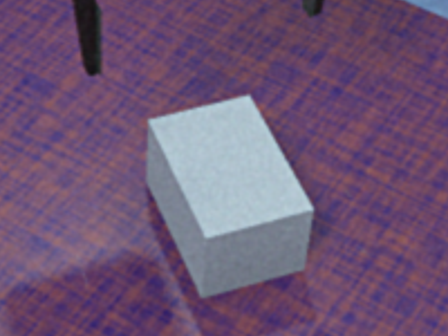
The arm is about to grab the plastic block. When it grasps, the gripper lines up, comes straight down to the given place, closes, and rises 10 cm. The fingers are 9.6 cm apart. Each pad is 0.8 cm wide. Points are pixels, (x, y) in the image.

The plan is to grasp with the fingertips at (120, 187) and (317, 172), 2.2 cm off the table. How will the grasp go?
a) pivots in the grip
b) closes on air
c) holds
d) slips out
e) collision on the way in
c
